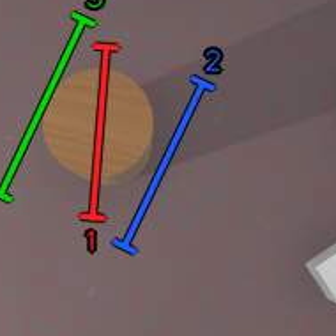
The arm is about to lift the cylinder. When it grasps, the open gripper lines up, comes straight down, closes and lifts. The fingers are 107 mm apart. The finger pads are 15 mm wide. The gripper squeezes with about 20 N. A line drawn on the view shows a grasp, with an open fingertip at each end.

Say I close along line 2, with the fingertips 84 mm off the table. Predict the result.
The fingers miss it, and close on air.
